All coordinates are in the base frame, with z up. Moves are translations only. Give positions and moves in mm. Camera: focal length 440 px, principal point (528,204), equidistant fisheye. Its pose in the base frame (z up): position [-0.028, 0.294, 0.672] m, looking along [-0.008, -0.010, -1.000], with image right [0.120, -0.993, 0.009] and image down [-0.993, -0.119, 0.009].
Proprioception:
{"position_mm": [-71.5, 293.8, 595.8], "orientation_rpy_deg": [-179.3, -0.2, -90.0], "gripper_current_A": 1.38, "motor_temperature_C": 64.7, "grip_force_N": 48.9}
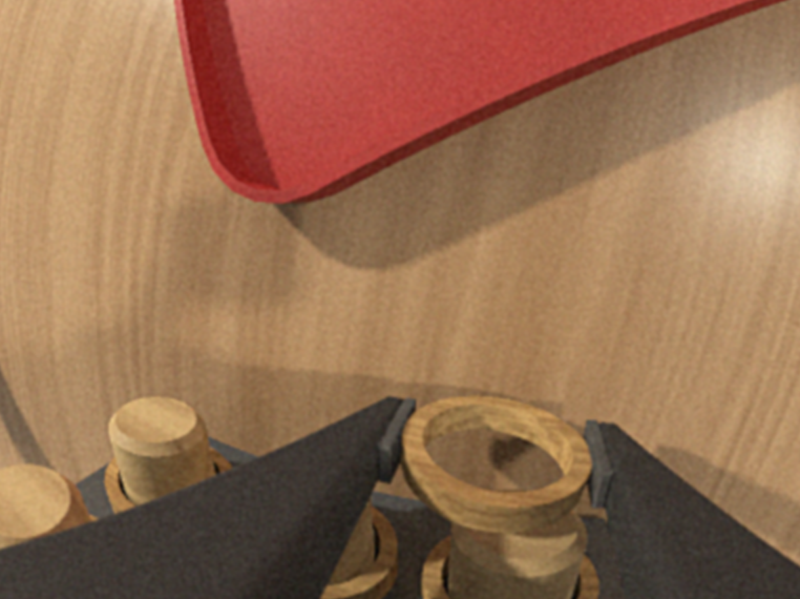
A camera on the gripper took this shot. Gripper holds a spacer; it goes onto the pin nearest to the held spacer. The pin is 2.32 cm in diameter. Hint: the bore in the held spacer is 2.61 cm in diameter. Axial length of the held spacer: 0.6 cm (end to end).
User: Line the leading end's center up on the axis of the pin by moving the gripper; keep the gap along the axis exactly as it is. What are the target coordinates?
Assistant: [-71.5, 288.1, 603.4]
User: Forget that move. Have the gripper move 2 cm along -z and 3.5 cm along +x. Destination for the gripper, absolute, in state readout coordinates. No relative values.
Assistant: [-36.5, 293.8, 575.8]
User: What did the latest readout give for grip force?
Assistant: 48.9 N
